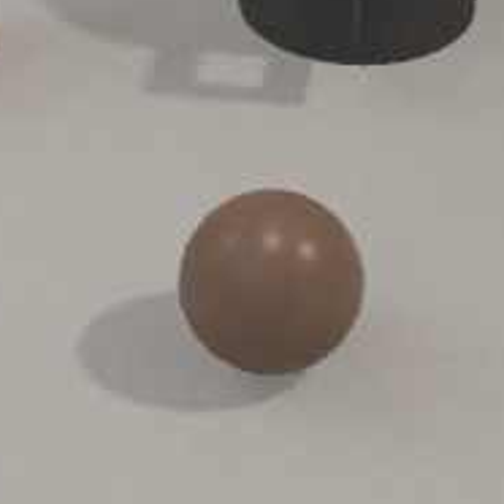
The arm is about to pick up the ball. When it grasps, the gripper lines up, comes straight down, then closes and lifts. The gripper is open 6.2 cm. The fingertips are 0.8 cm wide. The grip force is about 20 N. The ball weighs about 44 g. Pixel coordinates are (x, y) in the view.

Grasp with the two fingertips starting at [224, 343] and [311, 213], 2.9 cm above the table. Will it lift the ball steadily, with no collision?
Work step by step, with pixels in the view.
Way in: clear.
The fingers overlap it by 2.3 cm from their tips.
Width at the pads: 5.0 cm
Once gripped, the pads press on it about 10° from head-on.
Weight: about 44 g
Center of mass: [271, 282], 0.0 cm horizontally from the middle of where it's gripped
The pads can hold that.
Answer: Yes
